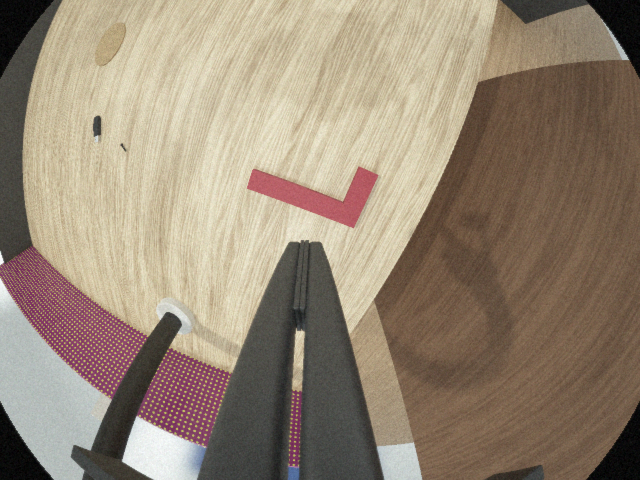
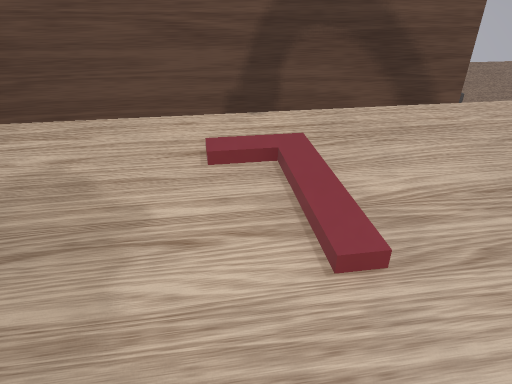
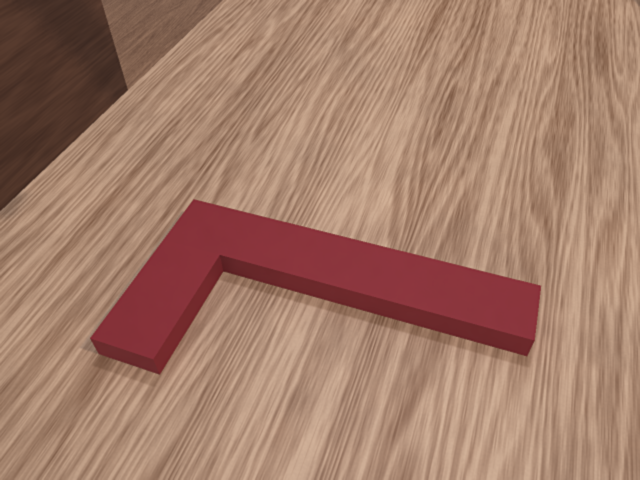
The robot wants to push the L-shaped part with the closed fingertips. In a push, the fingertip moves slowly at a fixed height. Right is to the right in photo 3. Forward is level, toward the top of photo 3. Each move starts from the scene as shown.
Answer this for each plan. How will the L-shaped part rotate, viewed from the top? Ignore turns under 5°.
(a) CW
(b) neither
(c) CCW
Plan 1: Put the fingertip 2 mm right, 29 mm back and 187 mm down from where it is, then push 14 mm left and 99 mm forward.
c
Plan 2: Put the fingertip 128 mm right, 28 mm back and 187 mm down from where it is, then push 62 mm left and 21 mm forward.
b
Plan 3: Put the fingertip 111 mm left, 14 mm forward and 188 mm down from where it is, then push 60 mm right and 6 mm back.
b
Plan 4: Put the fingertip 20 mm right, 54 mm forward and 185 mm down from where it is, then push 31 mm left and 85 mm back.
a
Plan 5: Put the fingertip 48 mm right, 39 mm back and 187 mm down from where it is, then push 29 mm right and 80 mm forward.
c
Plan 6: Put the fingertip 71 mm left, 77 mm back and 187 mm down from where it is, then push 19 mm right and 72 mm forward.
a
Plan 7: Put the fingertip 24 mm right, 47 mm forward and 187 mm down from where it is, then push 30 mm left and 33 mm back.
b
